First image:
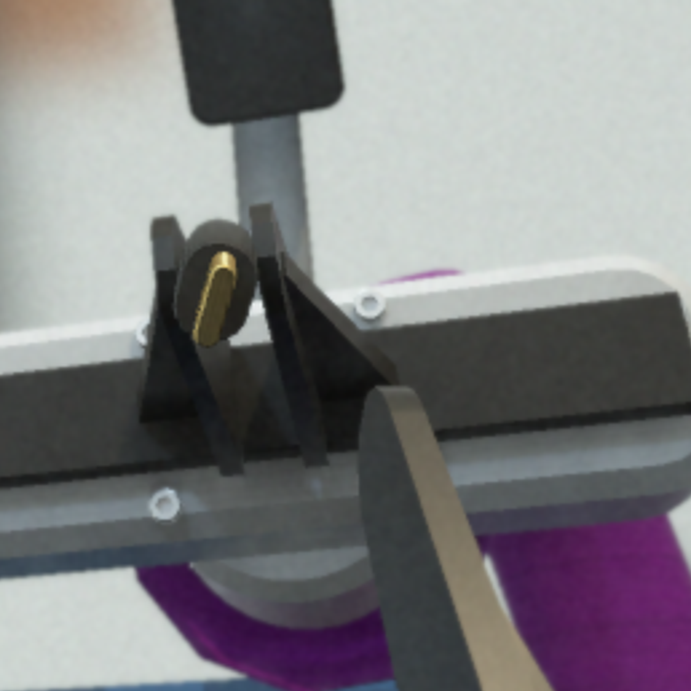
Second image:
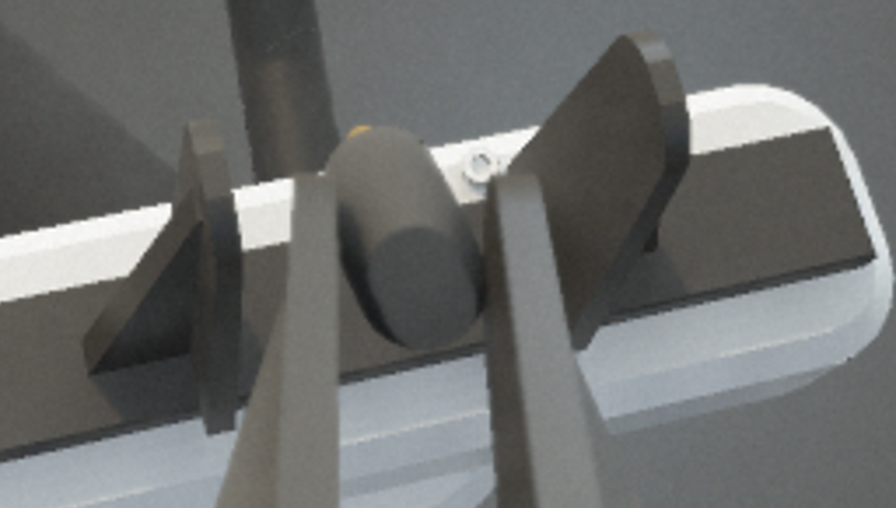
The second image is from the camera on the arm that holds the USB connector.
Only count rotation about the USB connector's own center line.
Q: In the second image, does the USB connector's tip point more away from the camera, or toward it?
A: away
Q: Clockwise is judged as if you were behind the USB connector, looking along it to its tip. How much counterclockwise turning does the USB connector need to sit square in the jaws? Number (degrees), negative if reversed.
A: -24
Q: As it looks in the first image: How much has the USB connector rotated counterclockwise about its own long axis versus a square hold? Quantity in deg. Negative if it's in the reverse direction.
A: -24
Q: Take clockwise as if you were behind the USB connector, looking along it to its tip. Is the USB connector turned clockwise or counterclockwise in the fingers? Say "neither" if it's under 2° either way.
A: counterclockwise
